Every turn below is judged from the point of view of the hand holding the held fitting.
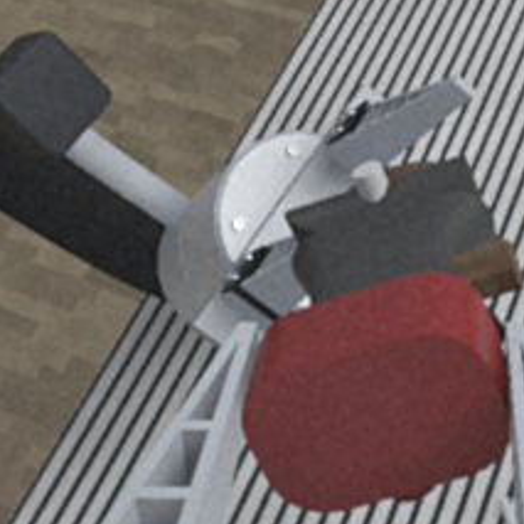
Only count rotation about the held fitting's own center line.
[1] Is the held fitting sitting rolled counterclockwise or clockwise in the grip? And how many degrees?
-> 20° counterclockwise

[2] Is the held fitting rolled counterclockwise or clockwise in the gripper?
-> Counterclockwise

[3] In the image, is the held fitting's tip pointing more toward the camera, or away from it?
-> Away
